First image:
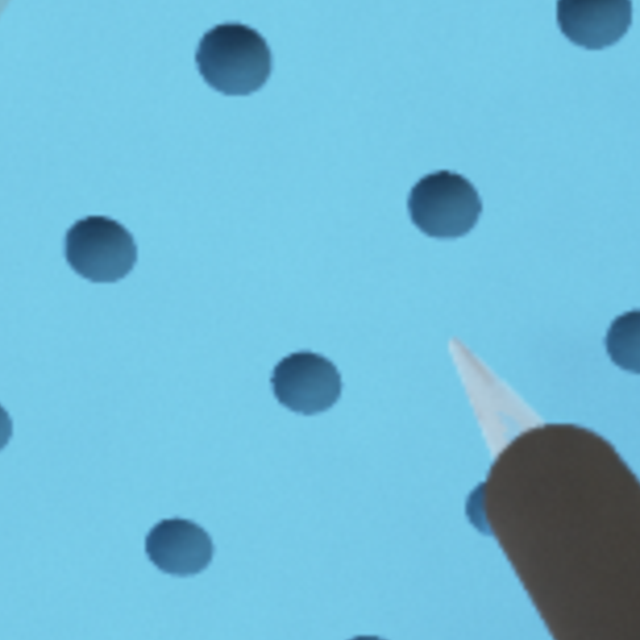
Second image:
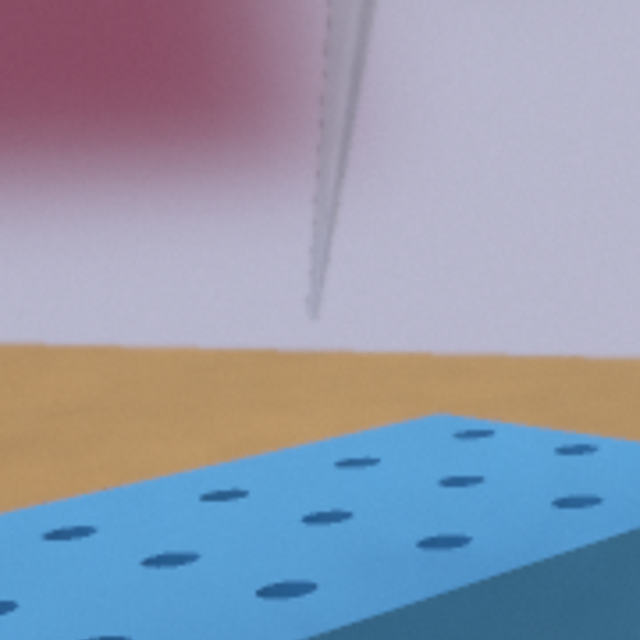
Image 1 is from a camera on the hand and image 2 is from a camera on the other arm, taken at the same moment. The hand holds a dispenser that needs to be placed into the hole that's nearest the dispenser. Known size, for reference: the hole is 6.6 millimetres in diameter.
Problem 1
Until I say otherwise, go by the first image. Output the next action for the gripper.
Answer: Swing the dispenser's tail end 9.9° to the left and 14.0° further from the camera, pivoting on its leading end. Move the dispenser 1.9 mm to the left and 1.1 mm nearer to the camera. Then push it straight in.
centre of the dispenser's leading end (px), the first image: (455, 344)
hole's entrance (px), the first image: (444, 205)
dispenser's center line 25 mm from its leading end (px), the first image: (508, 423)
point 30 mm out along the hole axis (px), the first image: (430, 358)
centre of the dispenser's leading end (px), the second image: (312, 319)
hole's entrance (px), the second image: (327, 517)
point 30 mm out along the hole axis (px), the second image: (294, 274)
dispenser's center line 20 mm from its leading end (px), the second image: (333, 149)
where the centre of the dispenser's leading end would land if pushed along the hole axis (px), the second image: (338, 519)
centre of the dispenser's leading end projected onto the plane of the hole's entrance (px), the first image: (464, 219)

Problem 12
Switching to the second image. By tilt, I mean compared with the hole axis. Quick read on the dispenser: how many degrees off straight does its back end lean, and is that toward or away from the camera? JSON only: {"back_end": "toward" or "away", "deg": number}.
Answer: {"back_end": "away", "deg": 9.0}

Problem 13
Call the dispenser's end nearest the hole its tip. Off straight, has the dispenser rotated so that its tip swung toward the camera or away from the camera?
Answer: Toward the camera
